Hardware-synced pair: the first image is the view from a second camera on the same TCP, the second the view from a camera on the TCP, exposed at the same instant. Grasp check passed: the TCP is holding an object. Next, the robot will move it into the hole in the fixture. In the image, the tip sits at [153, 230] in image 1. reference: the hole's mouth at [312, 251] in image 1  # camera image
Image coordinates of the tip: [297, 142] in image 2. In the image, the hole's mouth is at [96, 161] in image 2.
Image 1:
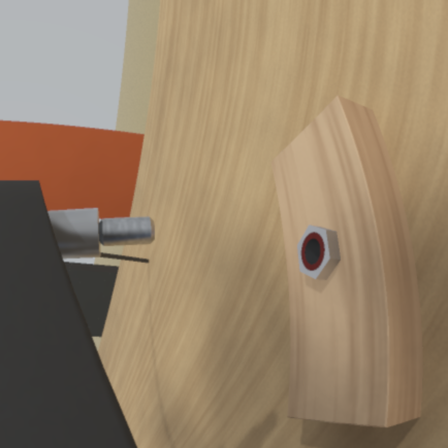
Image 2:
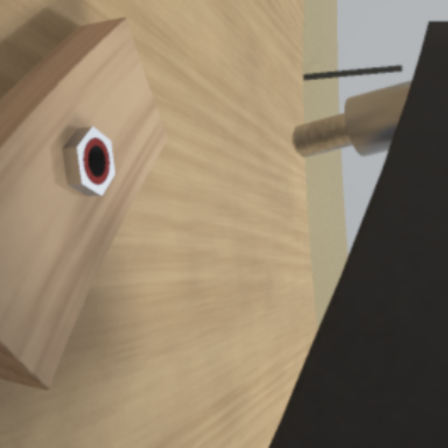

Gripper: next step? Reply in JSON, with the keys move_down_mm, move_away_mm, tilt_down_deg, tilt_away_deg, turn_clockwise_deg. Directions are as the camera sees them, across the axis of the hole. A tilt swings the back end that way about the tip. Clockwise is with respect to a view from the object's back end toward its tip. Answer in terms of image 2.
{"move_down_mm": 0.6, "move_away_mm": -0.5, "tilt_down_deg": 9, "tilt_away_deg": 11, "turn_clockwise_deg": 0}
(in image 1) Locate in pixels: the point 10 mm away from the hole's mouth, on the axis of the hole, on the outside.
[281, 247]
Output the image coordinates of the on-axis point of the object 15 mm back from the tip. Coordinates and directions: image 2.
[380, 120]
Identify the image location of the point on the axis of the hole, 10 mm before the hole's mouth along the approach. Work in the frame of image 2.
[137, 158]
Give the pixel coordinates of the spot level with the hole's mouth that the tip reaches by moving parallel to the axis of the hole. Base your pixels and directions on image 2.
[98, 157]
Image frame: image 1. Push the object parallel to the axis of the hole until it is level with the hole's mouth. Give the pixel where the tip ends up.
[311, 248]
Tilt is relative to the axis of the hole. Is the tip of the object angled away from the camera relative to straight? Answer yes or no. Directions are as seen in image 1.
no
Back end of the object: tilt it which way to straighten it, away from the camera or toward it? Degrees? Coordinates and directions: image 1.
Toward the camera, 11°
